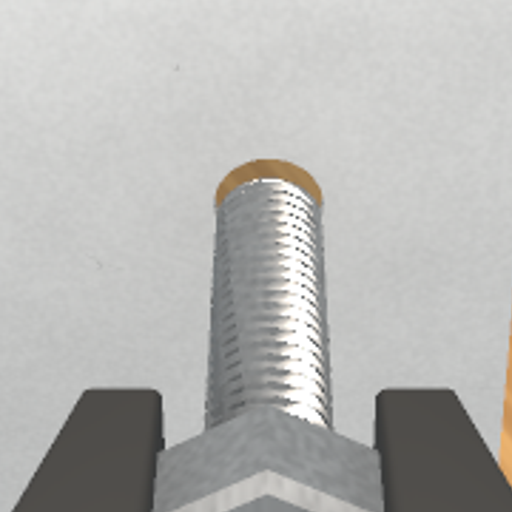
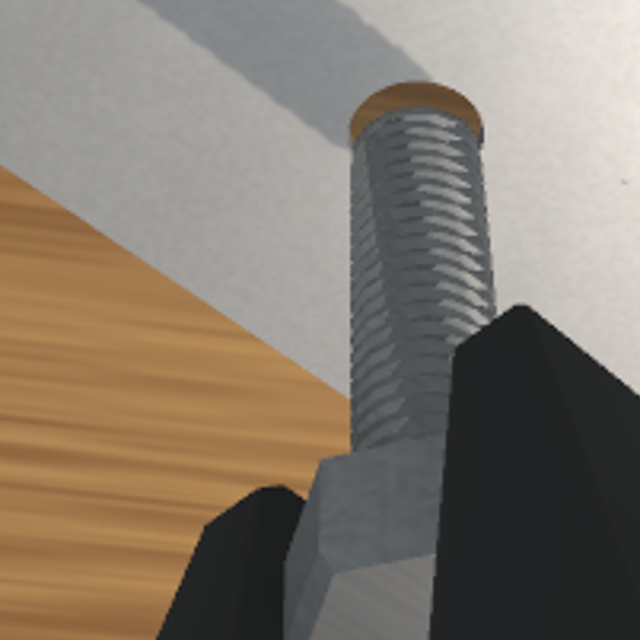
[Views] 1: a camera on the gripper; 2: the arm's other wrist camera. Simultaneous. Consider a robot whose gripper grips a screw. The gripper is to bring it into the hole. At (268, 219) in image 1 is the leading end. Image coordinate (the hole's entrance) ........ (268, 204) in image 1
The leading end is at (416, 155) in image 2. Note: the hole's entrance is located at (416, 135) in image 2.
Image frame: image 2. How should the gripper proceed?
It's lined up and straight, so slide it straight in.
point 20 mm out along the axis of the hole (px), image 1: (268, 343)
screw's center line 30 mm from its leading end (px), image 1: (268, 450)
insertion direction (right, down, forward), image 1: [0.00, -0.51, 0.86]
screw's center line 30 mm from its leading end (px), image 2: (430, 466)
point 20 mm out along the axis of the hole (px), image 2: (423, 322)
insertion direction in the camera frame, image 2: [-0.03, -0.57, 0.82]
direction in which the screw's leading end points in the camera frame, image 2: [-0.03, -0.58, 0.82]
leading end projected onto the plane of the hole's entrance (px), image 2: (416, 135)
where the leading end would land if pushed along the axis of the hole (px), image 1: (268, 204)
